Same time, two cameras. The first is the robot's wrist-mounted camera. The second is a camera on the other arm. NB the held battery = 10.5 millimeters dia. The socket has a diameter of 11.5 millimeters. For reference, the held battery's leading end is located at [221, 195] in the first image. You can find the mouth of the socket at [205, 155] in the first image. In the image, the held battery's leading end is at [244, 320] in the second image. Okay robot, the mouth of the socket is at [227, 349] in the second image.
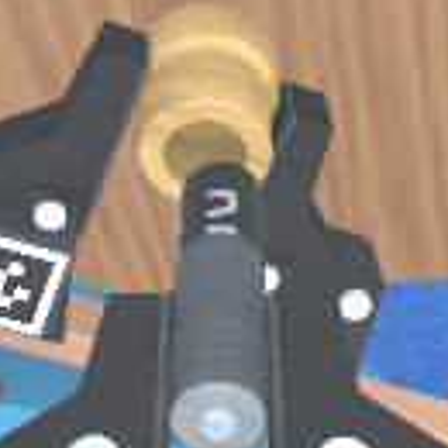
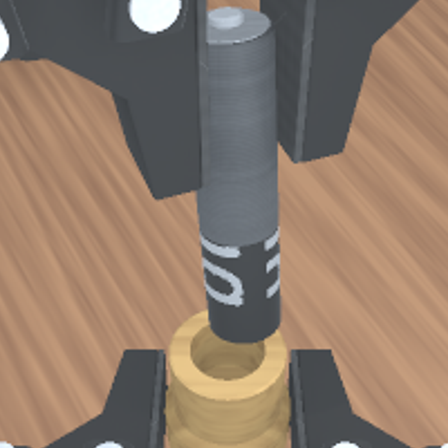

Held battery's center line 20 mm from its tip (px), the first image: [220, 282]
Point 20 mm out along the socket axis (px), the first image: [203, 254]
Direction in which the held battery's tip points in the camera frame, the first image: [0.03, -0.52, 0.85]
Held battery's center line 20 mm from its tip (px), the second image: [237, 206]
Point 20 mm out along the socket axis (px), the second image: [227, 257]
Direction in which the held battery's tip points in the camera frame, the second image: [0.06, 0.76, 0.65]
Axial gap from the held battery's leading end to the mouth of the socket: 7 mm
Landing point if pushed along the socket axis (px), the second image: [244, 350]
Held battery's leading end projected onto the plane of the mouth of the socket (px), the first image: [221, 162]
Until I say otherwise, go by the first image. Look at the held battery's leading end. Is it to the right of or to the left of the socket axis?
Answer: Right
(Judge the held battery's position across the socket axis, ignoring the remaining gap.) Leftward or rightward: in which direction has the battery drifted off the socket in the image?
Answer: Rightward
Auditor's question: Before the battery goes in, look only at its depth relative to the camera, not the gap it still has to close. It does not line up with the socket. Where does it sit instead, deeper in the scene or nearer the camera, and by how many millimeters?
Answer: Deeper in the scene, 1 mm
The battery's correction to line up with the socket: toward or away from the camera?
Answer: Toward
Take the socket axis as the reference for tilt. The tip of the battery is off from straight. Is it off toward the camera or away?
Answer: away
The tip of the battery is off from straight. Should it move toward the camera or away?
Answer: toward
